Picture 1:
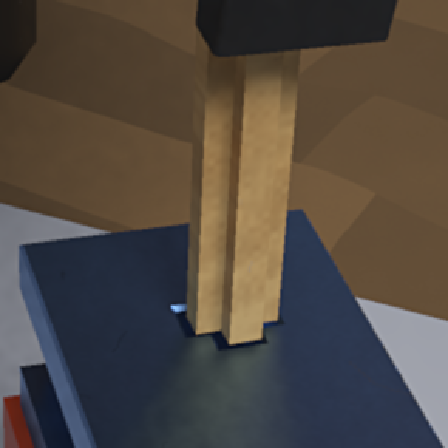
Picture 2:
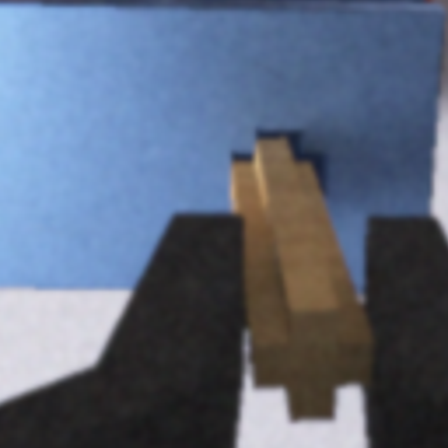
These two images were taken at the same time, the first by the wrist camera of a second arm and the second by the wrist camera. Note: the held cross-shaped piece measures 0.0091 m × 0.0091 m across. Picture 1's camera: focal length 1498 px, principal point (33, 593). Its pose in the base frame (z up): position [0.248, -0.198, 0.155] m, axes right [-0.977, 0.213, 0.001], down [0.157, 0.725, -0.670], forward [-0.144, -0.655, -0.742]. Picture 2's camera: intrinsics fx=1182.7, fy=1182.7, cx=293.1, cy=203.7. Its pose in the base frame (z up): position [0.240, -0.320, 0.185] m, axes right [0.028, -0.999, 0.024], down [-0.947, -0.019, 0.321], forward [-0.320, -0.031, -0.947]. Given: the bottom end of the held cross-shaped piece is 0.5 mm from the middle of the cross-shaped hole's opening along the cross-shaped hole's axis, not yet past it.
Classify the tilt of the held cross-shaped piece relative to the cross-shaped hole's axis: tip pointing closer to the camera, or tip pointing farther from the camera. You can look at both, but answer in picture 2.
farther
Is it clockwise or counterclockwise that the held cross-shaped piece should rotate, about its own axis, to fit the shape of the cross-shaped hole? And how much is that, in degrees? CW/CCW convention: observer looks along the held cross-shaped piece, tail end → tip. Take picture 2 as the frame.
clockwise, 1°
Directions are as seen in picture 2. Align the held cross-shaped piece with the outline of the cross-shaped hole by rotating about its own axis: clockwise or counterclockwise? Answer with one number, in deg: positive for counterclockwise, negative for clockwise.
-1
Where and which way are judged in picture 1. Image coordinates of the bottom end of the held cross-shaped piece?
(231, 317)
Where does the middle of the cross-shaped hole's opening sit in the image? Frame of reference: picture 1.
(227, 315)
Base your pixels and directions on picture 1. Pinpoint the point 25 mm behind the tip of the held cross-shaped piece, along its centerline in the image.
(244, 101)
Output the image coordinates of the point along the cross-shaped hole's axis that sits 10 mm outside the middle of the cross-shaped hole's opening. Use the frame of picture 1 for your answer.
(237, 237)
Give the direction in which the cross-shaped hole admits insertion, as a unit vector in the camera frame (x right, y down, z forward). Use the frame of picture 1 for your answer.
[0.00, 0.67, 0.74]
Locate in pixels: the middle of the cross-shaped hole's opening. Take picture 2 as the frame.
(279, 175)
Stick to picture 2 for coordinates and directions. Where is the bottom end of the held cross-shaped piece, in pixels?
(270, 177)
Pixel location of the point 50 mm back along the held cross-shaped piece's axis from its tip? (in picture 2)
(311, 355)
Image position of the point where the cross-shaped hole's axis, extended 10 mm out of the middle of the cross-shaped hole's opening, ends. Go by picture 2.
(281, 203)
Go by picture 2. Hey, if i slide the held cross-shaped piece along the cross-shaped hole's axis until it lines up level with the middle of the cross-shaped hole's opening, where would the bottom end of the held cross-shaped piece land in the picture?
(270, 176)
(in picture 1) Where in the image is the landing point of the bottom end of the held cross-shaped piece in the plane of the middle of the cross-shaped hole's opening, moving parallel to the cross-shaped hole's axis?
(231, 321)
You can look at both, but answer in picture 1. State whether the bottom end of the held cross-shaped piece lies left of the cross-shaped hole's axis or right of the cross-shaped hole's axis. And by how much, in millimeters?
right, 0.5 mm
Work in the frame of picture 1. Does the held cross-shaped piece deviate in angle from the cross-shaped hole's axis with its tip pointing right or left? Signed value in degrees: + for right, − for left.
3
